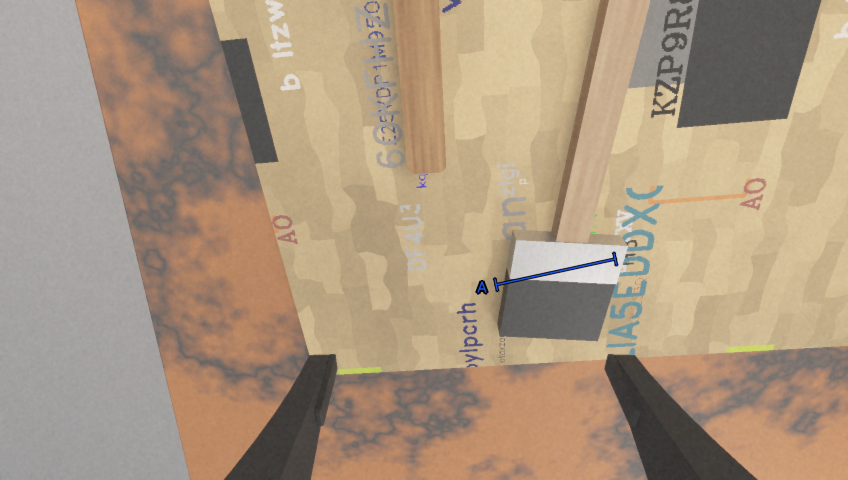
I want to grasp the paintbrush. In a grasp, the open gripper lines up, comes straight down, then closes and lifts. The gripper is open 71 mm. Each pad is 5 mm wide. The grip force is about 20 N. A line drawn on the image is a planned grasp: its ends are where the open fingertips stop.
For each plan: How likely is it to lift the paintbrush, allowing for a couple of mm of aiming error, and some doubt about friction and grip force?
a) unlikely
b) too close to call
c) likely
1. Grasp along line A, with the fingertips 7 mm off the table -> a
